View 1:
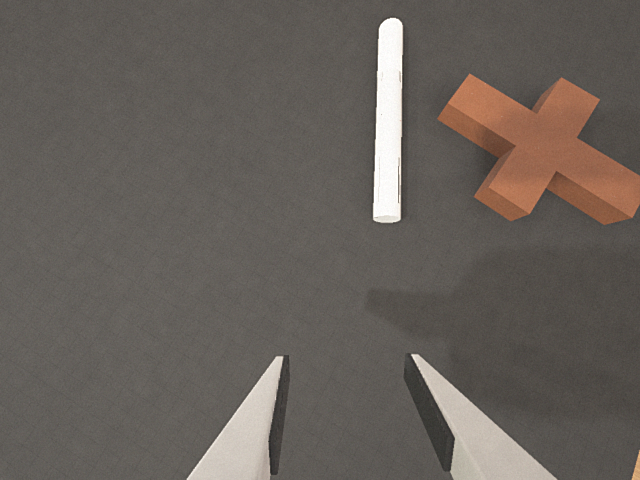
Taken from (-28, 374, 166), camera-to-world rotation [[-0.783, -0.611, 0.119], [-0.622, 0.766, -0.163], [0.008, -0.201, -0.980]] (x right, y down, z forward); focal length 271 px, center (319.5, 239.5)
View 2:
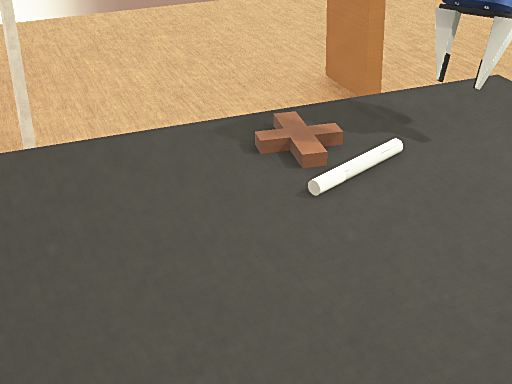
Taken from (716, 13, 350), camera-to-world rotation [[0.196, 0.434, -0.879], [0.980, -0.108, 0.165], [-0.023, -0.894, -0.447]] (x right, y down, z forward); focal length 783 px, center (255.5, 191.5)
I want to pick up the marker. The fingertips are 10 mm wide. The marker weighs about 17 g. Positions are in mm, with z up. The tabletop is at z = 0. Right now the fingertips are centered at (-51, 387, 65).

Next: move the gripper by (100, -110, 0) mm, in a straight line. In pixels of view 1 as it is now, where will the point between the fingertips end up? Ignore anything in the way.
(320, 19)

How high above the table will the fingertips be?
65 mm

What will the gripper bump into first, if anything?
Nothing

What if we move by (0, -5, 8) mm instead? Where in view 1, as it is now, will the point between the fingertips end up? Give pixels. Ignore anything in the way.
(358, 359)

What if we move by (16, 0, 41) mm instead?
(305, 364)
